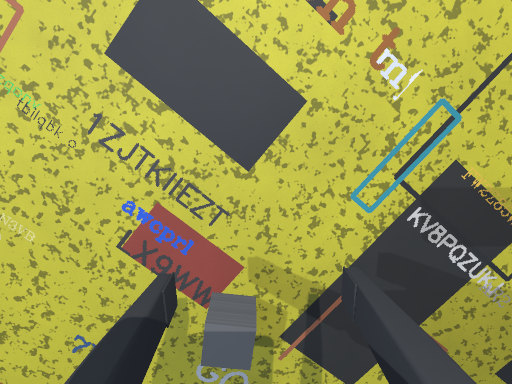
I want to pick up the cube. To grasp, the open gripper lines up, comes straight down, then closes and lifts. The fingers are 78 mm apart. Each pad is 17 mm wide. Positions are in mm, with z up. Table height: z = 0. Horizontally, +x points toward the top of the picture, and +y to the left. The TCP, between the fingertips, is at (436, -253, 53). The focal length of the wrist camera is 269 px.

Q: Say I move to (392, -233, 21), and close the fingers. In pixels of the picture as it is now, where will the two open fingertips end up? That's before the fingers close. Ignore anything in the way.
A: (163, 320) and (288, 316)

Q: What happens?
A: It's held firmly, and lifts cleanly.
